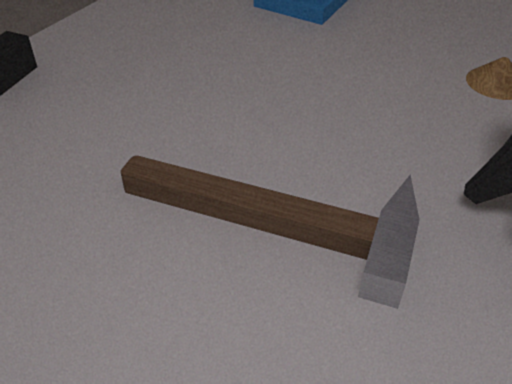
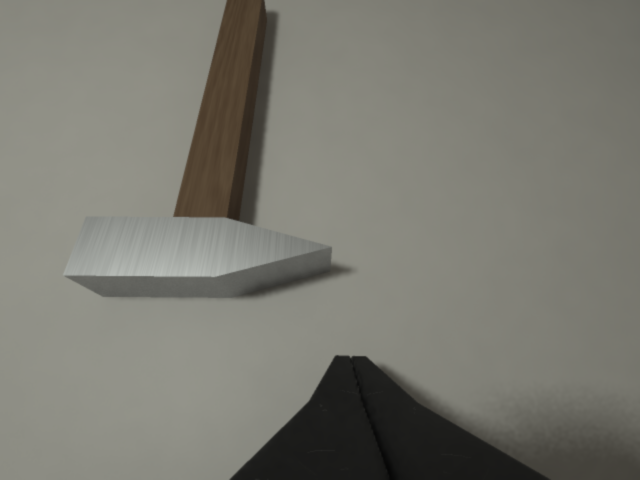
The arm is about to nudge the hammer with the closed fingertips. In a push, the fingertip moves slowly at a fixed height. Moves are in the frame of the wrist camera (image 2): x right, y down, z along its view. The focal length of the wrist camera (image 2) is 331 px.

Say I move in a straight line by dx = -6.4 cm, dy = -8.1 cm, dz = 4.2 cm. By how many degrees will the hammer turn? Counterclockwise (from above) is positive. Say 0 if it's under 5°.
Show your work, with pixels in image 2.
The push goes from (350, 372) to (211, 170).
In image 2, it goes mostly up.
The center of mass is at (195, 234).
The push's line passes right of the center of mass.
Pushing up, right of the center of mass, turns it counterclockwise.
Answer: 63
